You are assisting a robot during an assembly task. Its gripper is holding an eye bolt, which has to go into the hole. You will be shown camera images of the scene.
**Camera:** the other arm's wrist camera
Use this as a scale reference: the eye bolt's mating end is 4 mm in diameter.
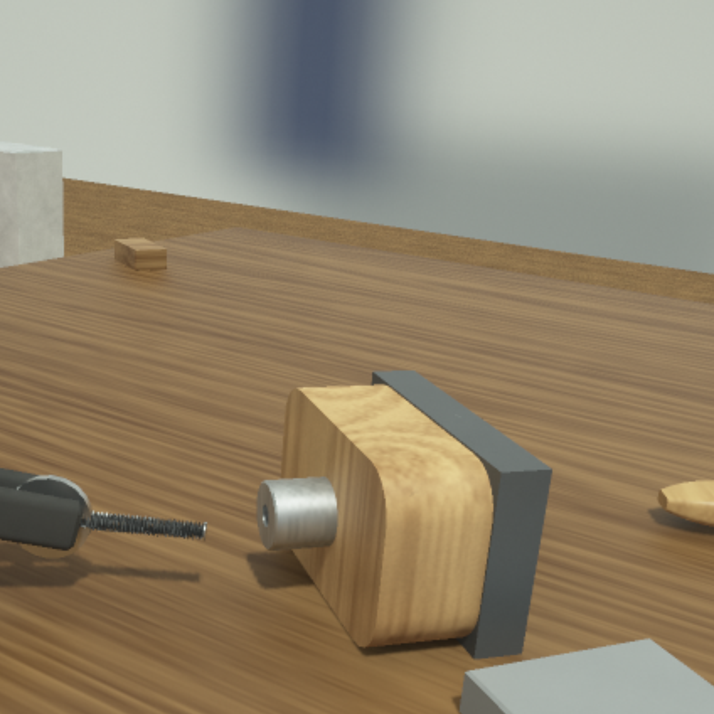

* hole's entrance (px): (265, 515)
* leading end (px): (206, 531)
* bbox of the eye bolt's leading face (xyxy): [205, 521, 207, 541]
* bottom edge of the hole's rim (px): (266, 526)
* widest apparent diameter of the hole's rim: 23 px
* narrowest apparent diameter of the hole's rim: 6 px
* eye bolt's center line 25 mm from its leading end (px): (82, 519)
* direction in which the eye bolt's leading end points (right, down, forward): [1.00, 0.09, -0.03]
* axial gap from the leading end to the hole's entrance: 12.0 mm
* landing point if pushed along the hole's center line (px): (263, 527)
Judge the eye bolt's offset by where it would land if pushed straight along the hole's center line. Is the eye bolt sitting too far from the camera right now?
Yes
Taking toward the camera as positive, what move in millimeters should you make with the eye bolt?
1.9 mm
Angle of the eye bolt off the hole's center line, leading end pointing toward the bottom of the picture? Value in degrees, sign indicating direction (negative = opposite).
9
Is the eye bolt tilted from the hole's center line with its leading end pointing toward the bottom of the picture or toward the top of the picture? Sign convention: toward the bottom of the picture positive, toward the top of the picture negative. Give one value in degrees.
9
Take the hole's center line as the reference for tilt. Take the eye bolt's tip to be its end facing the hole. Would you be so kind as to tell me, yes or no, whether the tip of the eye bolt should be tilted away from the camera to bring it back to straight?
Yes
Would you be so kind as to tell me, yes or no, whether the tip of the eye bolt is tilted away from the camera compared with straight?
No
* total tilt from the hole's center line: 19 deg
